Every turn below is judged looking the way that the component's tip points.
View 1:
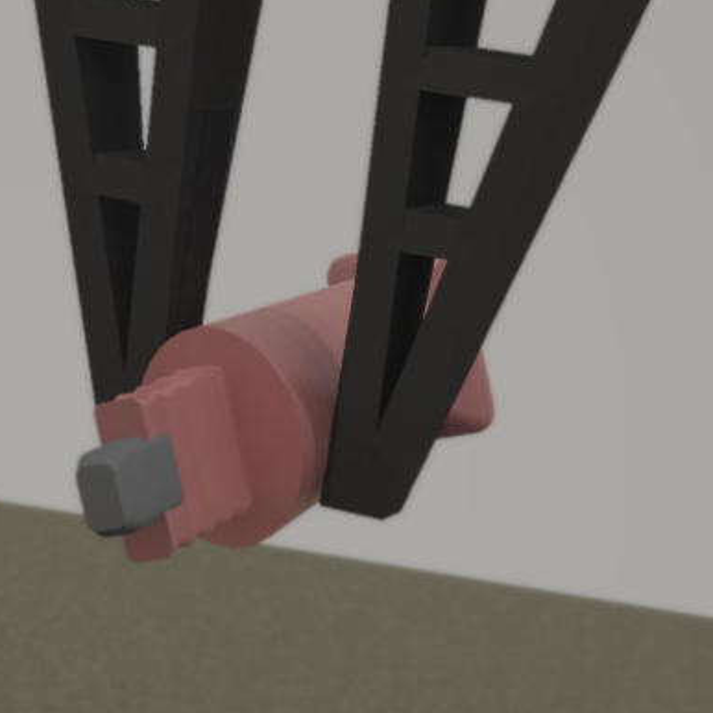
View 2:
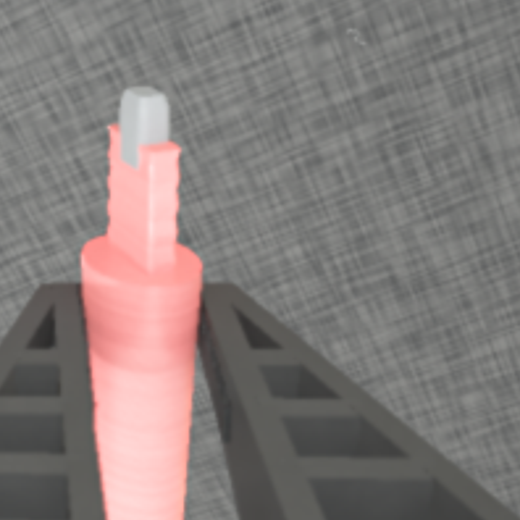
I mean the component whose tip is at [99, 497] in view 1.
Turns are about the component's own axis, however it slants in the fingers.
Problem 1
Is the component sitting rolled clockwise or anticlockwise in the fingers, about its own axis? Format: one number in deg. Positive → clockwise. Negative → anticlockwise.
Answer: 21.2

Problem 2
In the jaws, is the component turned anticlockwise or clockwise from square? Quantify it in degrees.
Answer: clockwise, 21.2 degrees
